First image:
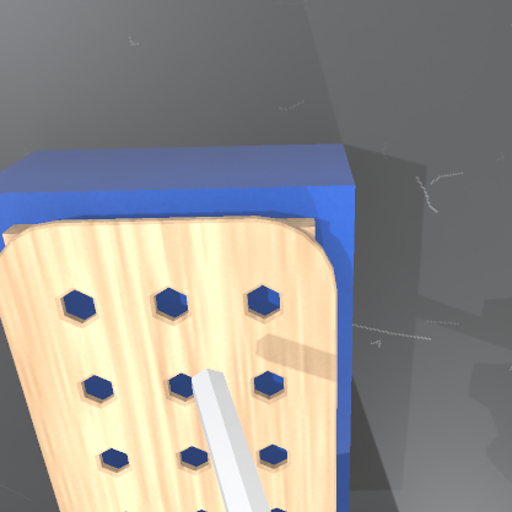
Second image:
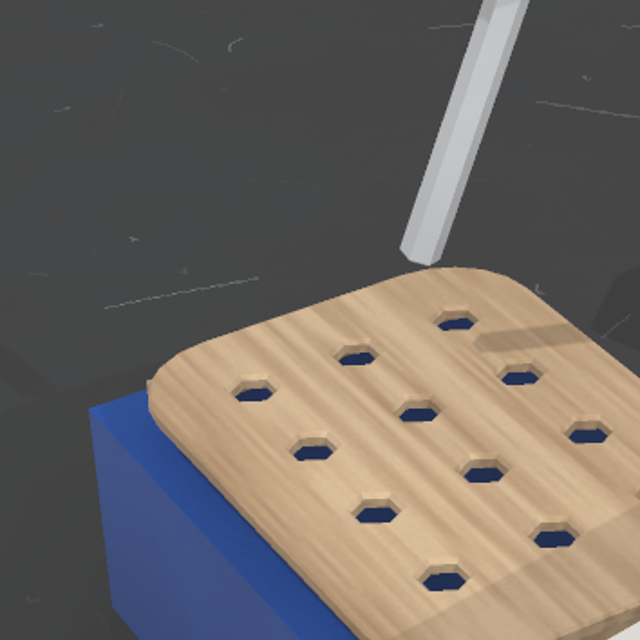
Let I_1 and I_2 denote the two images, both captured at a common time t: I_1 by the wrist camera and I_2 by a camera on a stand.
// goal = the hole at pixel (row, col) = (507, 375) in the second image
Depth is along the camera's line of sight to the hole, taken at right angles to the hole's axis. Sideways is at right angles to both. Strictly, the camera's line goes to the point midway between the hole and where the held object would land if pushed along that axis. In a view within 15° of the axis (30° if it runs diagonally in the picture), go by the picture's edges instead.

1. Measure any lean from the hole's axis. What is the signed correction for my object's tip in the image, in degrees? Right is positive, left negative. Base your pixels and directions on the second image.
20°

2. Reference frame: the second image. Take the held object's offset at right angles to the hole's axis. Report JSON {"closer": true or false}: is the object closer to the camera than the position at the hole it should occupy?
{"closer": false}

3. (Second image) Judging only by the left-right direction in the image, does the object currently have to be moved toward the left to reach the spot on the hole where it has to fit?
Yes

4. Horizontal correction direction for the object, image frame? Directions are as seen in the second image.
left

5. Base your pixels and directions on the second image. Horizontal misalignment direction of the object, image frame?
right
